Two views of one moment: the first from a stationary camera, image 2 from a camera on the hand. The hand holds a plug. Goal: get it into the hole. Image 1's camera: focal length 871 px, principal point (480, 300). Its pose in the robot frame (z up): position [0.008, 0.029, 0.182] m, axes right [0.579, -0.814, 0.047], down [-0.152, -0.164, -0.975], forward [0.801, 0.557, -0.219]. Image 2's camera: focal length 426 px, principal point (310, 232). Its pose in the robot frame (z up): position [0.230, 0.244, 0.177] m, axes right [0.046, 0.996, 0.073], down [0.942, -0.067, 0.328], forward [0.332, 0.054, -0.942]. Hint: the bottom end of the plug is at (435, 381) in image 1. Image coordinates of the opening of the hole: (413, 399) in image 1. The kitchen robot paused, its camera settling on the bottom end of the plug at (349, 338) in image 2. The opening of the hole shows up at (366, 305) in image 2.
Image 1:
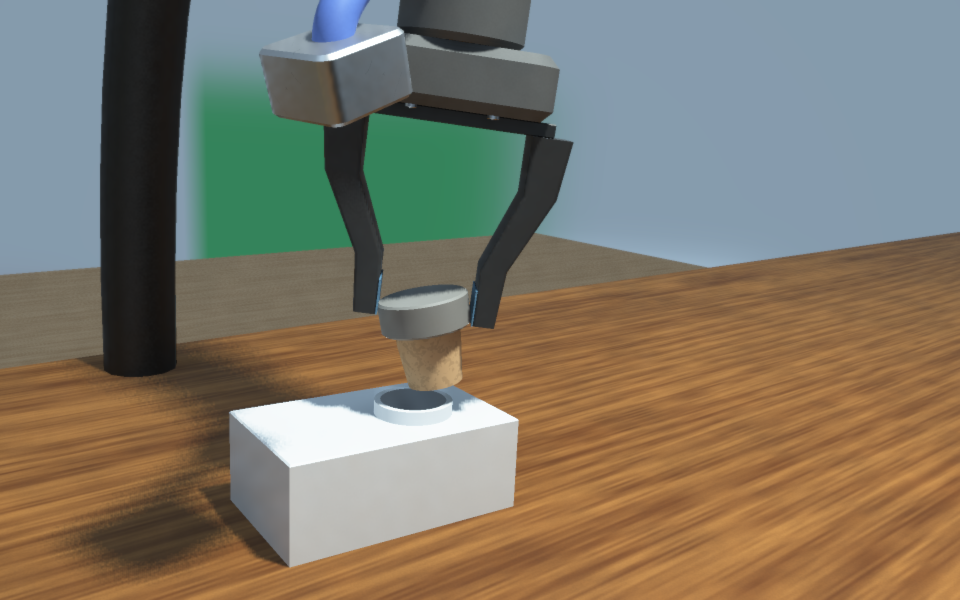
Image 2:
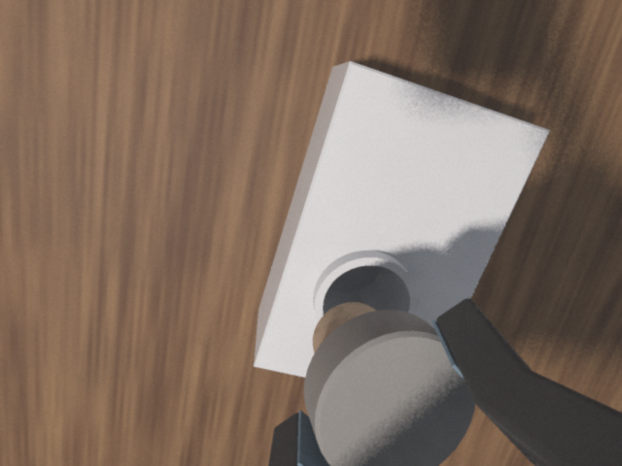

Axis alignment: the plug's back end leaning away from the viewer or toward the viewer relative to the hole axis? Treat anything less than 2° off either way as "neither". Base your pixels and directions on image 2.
Toward
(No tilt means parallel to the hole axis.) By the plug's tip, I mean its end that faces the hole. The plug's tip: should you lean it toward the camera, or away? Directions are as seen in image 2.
toward
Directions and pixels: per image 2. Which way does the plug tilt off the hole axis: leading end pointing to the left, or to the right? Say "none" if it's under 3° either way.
Left
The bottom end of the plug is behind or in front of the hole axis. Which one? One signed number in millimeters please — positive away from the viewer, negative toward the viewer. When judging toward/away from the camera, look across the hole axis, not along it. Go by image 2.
4
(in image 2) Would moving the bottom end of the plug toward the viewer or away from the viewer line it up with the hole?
Toward
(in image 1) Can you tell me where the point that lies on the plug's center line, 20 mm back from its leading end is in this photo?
(428, 339)
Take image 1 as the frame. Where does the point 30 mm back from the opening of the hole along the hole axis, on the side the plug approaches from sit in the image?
(415, 335)
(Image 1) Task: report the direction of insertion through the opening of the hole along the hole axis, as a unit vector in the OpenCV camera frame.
[-0.05, 0.97, 0.22]
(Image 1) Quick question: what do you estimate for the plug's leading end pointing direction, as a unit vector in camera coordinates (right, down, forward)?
[0.14, 0.96, 0.23]
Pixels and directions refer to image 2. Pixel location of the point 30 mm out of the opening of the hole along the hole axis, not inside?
(388, 359)
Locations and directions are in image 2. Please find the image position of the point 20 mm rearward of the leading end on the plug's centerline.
(370, 369)
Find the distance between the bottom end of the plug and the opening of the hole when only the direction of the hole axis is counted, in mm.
9
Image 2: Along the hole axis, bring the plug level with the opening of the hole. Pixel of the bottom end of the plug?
(345, 323)
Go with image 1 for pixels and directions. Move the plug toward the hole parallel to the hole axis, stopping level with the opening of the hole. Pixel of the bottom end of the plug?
(434, 399)
